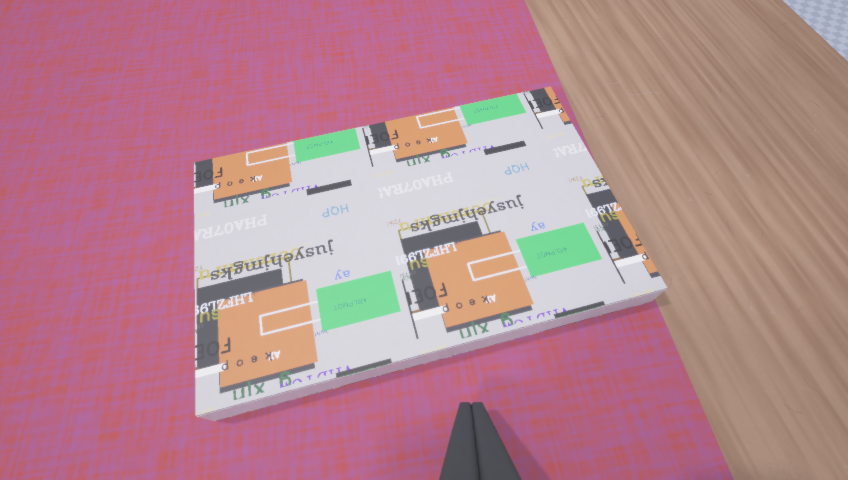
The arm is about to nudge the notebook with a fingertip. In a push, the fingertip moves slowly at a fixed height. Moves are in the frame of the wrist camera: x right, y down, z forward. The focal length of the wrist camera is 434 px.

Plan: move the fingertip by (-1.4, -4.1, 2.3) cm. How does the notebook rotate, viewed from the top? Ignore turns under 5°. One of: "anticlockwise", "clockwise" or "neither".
neither

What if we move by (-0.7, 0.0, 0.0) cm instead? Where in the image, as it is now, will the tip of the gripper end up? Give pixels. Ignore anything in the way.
(444, 418)

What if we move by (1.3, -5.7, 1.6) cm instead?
(505, 222)

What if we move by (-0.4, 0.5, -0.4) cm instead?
(456, 442)
